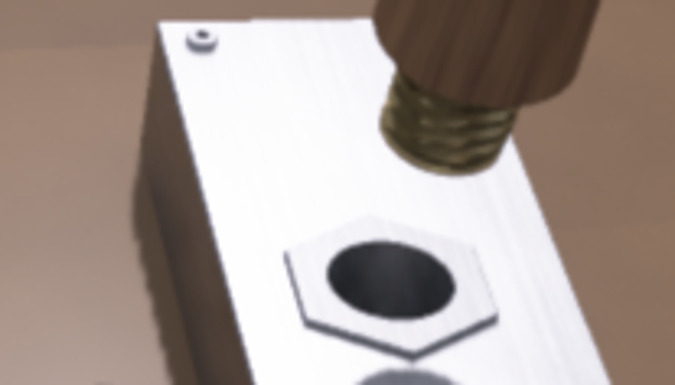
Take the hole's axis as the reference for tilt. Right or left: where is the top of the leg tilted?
right
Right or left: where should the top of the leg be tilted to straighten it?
left
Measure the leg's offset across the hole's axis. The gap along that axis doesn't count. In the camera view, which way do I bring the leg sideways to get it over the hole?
To the left
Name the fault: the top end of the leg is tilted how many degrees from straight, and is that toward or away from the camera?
4 degrees toward the camera
